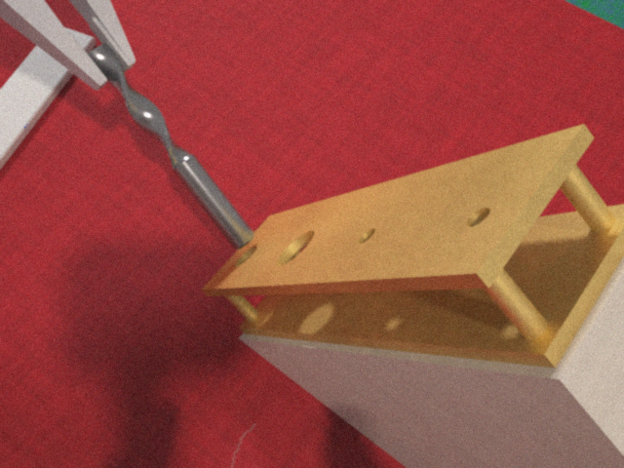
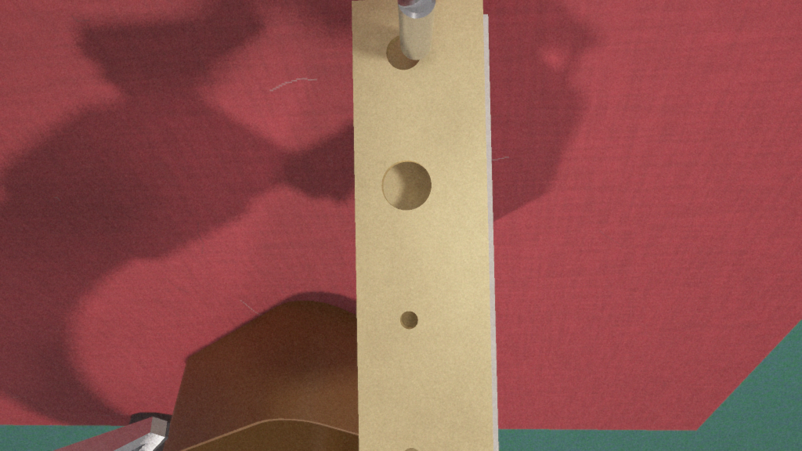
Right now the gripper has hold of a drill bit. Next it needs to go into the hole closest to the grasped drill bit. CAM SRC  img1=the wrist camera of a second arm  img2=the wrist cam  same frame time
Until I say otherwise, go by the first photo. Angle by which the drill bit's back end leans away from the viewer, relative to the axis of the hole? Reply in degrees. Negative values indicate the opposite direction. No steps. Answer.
1
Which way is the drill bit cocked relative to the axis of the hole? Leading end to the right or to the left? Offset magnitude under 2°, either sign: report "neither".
Left
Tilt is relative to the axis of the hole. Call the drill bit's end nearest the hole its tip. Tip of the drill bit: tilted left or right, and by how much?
Left by 5°
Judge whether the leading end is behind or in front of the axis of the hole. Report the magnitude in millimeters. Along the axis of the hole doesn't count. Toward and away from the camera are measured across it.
2 mm behind
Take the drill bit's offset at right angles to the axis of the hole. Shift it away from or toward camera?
Toward
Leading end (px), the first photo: [246, 242]
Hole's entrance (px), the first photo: [245, 256]
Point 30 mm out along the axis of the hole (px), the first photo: [185, 193]
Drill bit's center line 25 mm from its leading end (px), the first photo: [201, 185]
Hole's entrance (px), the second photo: [403, 52]
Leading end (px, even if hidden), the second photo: [415, 45]
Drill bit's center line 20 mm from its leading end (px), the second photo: [416, 21]
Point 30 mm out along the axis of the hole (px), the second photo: [390, 15]
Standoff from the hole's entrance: 3 mm
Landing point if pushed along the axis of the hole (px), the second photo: [416, 48]
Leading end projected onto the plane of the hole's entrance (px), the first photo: [251, 248]
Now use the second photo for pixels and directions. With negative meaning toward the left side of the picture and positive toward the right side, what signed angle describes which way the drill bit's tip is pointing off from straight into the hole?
-5°
